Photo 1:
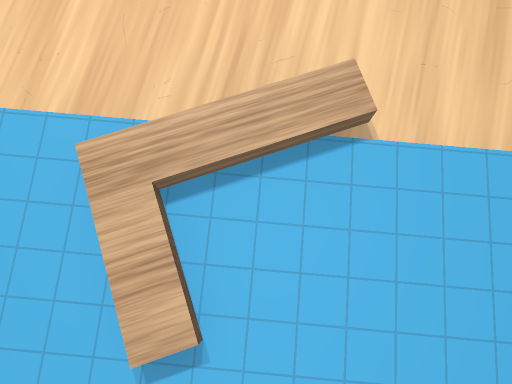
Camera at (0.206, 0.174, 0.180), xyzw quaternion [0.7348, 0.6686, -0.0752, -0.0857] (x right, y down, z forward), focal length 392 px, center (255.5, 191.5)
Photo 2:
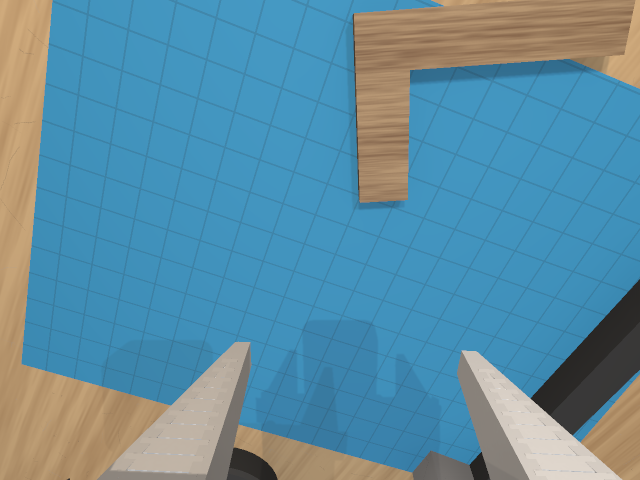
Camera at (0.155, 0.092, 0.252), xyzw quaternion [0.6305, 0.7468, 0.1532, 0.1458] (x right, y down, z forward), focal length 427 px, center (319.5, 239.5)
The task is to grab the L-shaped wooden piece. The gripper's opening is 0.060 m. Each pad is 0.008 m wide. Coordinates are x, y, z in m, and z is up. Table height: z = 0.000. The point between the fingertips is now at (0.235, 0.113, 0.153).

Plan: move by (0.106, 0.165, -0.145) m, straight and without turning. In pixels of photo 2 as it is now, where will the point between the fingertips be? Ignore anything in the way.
(541, 373)

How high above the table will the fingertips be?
0.008 m

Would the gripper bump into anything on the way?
Yes.

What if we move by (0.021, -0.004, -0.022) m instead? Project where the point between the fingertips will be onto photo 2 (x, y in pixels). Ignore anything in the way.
(328, 361)

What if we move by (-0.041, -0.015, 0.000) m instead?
(327, 219)

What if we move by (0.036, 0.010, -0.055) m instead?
(355, 343)

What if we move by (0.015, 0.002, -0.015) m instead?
(349, 364)

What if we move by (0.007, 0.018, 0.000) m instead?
(409, 385)

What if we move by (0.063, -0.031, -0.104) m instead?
(269, 315)

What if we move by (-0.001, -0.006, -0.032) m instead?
(335, 292)
